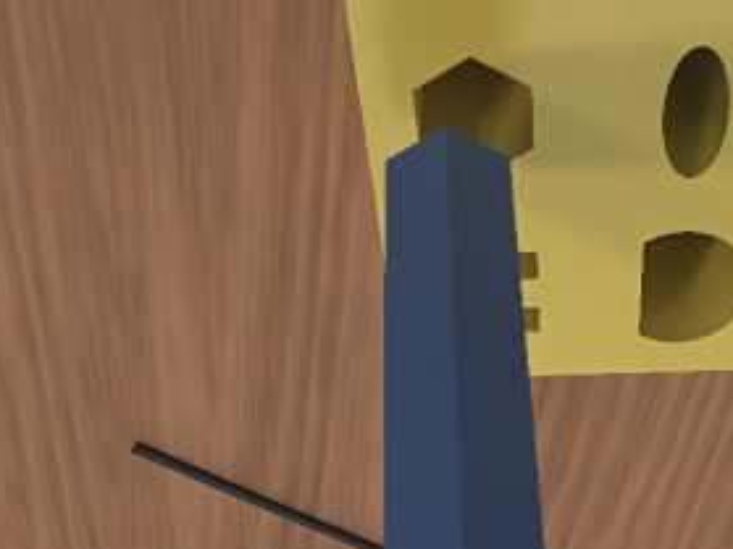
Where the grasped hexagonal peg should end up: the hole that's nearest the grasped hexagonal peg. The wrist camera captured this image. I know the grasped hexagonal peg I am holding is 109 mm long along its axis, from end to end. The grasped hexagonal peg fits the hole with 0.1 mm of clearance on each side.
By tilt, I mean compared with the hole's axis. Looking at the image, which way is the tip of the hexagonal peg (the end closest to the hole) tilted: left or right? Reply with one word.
left
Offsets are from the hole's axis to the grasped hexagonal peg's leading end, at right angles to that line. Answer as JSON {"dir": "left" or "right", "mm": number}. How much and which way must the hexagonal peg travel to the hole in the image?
{"dir": "right", "mm": 3}
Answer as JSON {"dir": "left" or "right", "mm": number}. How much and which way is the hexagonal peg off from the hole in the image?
{"dir": "left", "mm": 3}
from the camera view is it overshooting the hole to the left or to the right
to the left
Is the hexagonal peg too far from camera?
No
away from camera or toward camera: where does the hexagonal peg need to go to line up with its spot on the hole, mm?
away from camera, 1 mm
